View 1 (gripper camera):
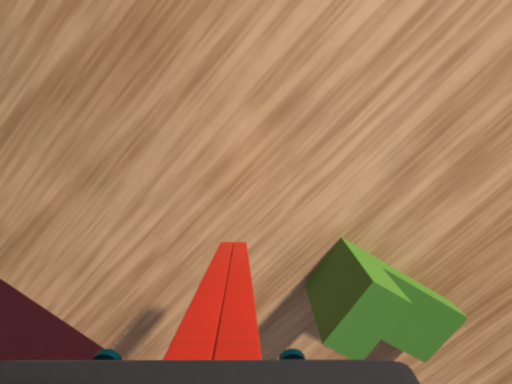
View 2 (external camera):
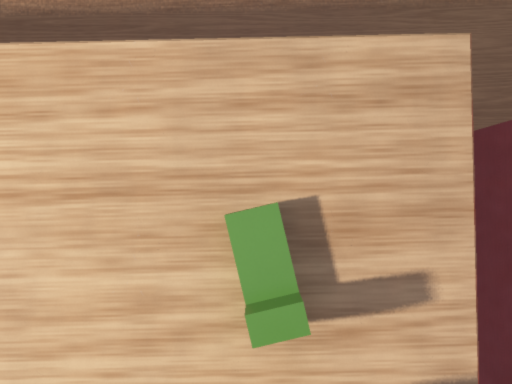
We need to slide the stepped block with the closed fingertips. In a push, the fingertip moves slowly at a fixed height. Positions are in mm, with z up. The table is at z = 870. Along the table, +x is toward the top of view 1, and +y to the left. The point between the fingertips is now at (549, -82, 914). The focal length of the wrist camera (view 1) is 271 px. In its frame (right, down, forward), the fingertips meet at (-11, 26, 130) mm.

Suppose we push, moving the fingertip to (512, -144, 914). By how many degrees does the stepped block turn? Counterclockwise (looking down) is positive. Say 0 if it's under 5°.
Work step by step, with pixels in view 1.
The push goes from (233, 246) to (355, 311).
In view 1, it goes mostly right.
The center of mass is at (375, 301). Projected to the push's height, it's at (397, 335).
The push's line passes through the center of mass.
Pushing right, through the center of mass, slides it with almost no turn.
Answer: 0
